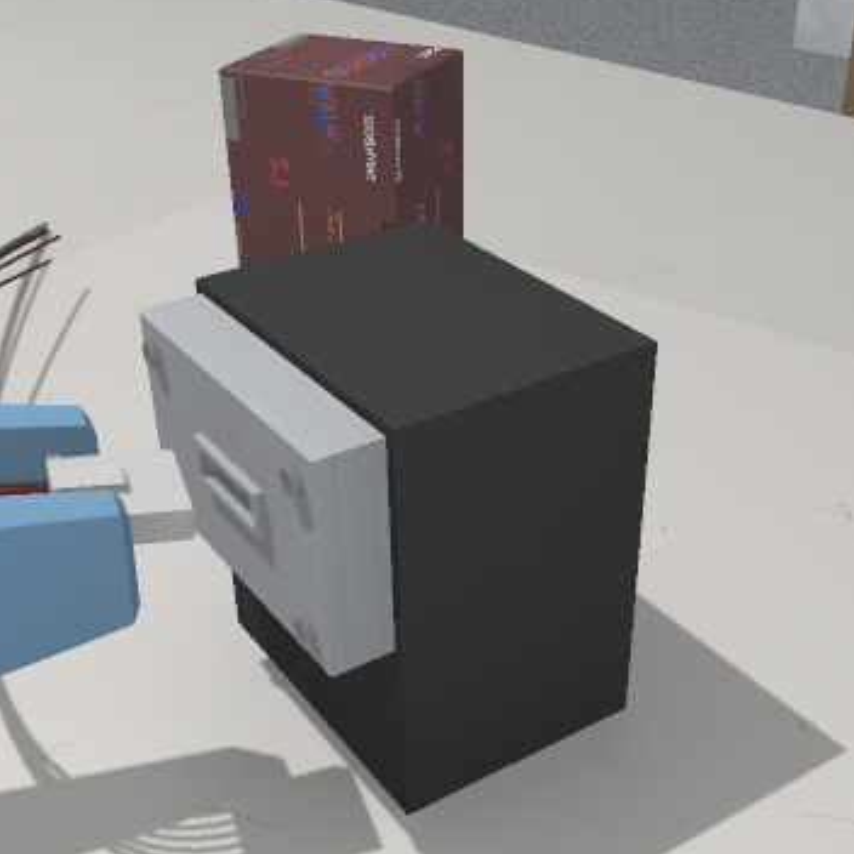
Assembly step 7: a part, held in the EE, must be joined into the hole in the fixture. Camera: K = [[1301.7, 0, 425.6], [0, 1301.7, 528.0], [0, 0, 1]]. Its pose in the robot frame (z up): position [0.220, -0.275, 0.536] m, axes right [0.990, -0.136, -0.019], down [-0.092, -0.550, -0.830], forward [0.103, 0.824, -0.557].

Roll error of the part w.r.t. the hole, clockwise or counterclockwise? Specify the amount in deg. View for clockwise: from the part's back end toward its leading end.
clockwise, 0.5°
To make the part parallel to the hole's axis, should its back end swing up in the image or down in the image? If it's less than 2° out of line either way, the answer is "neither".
down
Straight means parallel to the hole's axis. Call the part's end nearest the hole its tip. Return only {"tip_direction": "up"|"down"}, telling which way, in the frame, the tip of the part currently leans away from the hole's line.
{"tip_direction": "down"}
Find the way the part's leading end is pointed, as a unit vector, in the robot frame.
[0.98, 0.18, -0.12]
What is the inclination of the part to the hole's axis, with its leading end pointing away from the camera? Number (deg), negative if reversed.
-8.5
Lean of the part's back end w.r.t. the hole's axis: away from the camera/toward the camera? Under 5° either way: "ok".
away
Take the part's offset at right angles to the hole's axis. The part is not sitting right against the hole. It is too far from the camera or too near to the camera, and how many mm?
Too near to the camera, by 3.0 mm.
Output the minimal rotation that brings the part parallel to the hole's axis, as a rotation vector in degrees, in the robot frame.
[3, -6, 15]
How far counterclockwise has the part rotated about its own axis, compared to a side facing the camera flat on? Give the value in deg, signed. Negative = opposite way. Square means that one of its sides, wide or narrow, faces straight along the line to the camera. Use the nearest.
-30.5
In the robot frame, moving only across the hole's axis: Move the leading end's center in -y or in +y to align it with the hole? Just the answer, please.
+y
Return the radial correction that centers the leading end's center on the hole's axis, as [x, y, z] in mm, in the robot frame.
[-0.8, 1.7, -2.5]
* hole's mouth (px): (224, 486)
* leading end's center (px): (184, 492)
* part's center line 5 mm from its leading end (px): (150, 495)
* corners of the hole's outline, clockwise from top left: (197, 447), (250, 498), (253, 528), (201, 475)
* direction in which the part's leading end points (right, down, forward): [0.94, -0.09, 0.32]
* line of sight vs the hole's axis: 71.2°
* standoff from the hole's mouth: 0.72 cm
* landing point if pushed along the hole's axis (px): (228, 478)
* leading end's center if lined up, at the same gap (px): (181, 501)
